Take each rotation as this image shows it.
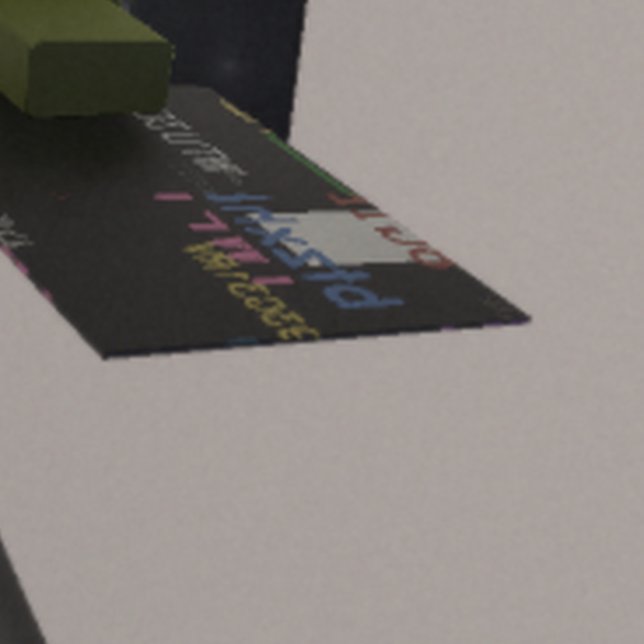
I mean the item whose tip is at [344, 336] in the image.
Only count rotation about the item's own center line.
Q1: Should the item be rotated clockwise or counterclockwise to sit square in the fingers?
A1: counterclockwise
